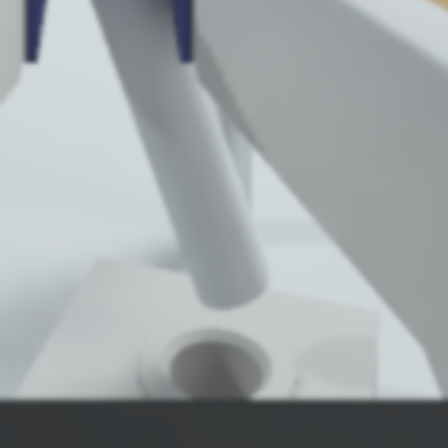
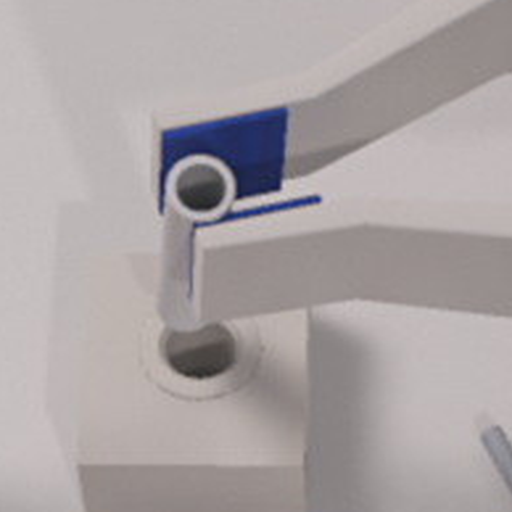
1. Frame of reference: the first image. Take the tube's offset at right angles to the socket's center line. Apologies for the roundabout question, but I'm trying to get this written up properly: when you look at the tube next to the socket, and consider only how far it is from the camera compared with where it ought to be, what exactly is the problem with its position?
It's too far from the camera

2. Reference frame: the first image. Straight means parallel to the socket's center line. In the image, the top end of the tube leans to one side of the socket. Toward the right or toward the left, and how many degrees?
Toward the left, 19.1°

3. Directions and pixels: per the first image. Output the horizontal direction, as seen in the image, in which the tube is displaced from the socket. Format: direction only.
right

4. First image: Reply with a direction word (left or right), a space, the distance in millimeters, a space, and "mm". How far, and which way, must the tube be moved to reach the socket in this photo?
left 3 mm
